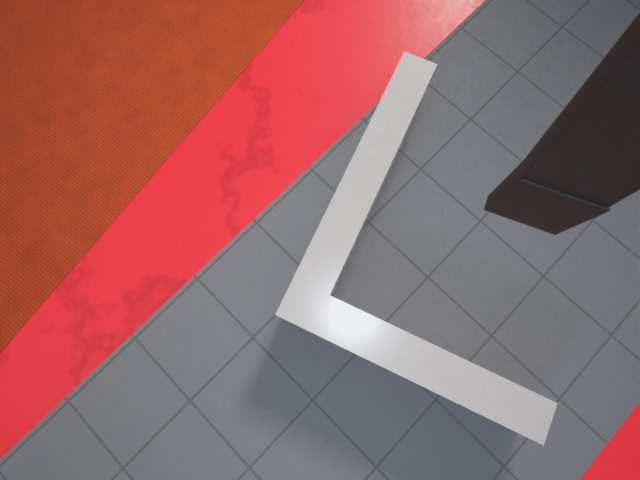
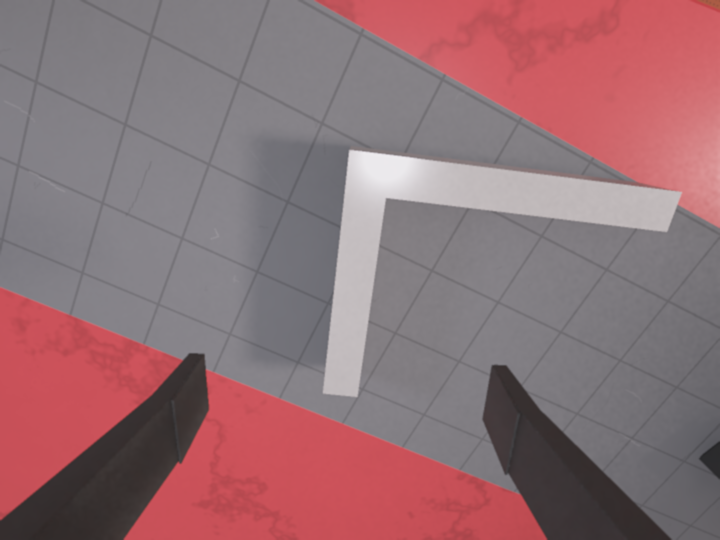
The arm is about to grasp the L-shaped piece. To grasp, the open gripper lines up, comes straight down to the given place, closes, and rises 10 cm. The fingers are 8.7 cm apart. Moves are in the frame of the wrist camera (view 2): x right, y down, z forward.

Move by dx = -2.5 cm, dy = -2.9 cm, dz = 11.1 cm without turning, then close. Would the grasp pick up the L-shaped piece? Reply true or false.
true

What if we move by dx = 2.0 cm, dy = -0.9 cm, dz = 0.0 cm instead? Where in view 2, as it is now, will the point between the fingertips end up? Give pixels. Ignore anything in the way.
[411, 357]

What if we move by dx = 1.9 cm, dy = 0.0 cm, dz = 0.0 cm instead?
[407, 387]
